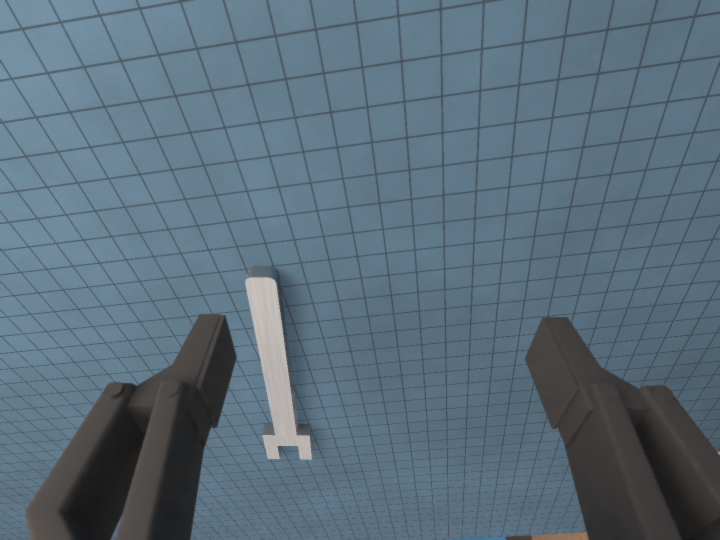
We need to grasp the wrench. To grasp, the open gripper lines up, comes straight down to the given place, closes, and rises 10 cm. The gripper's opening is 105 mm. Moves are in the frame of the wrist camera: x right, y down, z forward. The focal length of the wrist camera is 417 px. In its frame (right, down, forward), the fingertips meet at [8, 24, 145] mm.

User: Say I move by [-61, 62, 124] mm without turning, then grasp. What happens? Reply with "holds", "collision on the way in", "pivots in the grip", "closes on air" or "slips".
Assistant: holds

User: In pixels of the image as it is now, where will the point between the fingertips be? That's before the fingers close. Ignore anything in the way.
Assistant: [277, 401]

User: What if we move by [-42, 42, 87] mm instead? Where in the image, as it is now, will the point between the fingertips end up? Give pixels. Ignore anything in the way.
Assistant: [299, 387]

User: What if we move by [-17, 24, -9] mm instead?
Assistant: [331, 416]

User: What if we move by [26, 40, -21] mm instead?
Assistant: [473, 483]
